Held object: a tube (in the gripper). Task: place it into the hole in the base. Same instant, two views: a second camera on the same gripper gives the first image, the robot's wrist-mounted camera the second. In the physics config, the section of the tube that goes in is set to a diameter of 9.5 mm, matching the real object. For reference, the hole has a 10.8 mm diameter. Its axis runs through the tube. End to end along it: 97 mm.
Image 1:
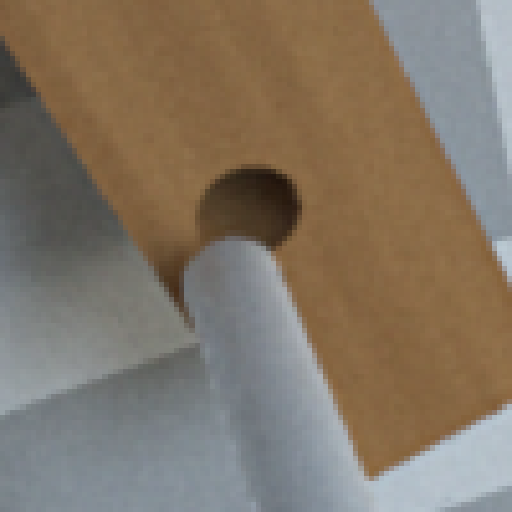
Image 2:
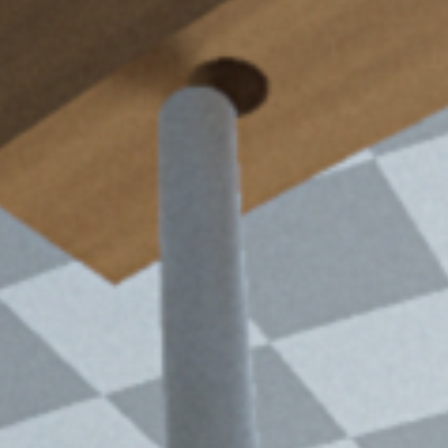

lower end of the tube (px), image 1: x=229, y=277
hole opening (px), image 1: x=248, y=213
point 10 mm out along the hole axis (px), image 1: x=268, y=264
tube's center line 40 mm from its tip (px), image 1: x=312, y=503
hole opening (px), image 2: x=226, y=88
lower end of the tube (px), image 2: x=196, y=112
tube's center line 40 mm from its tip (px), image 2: x=207, y=371
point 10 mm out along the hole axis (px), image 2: x=224, y=144
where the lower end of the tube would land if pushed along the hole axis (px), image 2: x=198, y=73
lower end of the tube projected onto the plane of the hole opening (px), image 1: x=216, y=241
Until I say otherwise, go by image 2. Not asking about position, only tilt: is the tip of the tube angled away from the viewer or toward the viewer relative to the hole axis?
away
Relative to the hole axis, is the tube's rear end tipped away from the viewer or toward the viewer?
toward
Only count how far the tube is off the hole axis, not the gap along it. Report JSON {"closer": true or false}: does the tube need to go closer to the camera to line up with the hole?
{"closer": false}
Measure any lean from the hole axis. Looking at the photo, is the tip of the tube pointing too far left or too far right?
It's pointing too far left.
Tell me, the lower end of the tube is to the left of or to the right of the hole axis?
left
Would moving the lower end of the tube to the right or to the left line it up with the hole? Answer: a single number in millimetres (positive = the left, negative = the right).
-4
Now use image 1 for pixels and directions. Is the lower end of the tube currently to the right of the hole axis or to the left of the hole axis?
left
